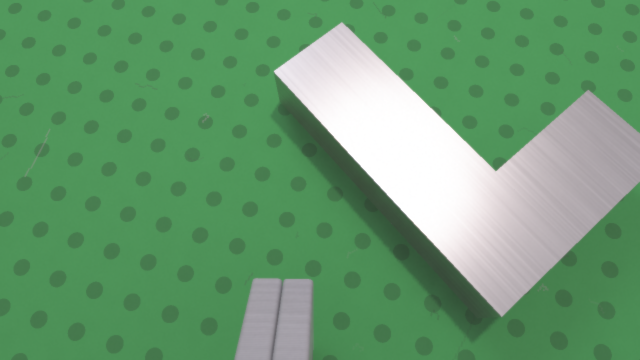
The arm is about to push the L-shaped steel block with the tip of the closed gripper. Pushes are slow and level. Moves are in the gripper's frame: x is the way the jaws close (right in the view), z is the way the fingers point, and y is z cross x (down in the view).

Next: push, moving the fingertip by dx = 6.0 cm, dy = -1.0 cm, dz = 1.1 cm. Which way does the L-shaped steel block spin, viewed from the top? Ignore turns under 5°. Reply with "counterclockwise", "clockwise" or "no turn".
counterclockwise

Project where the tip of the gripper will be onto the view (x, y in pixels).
[534, 250]

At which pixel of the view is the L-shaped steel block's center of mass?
[453, 167]

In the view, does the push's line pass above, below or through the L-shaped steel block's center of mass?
Below it
